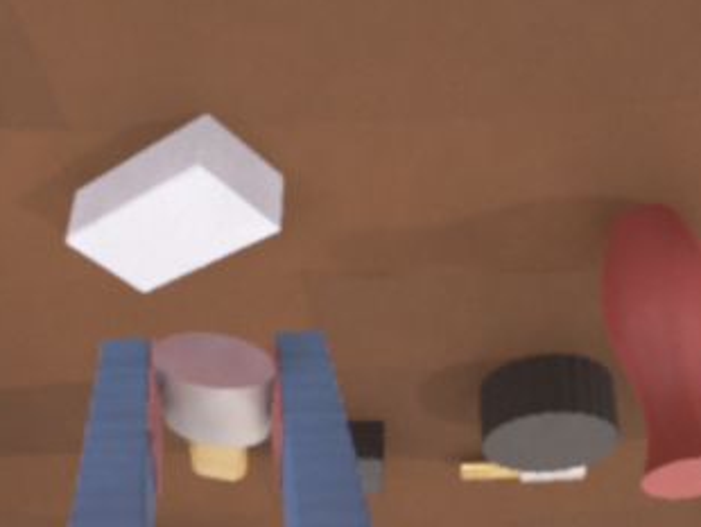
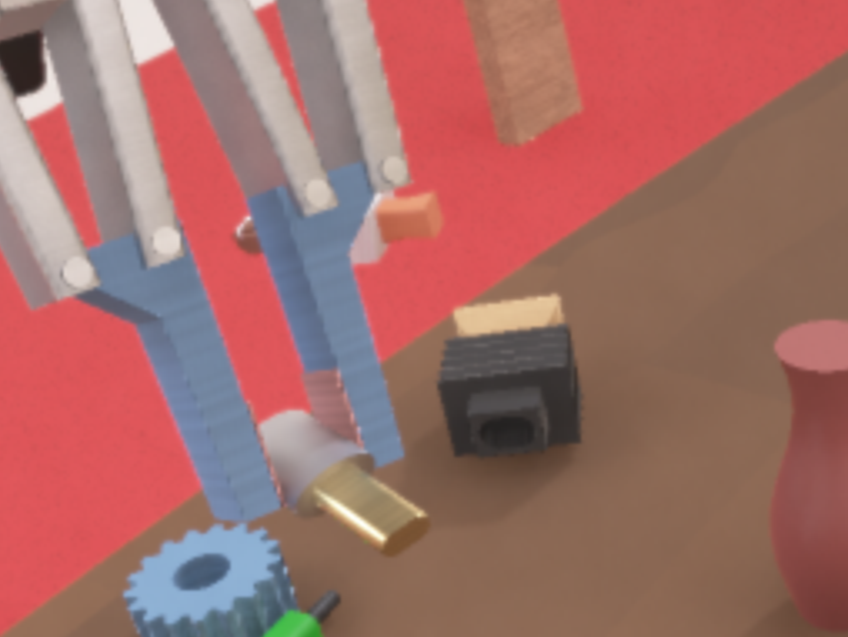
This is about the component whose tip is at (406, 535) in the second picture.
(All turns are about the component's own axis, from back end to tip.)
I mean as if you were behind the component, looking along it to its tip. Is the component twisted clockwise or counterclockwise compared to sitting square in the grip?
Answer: clockwise

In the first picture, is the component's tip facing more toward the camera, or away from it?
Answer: away

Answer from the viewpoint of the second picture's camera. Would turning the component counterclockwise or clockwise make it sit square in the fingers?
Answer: clockwise

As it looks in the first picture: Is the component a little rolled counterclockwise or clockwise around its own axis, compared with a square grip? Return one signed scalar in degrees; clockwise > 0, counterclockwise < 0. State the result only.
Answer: 13

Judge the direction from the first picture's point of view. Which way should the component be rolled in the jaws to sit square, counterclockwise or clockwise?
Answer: counterclockwise
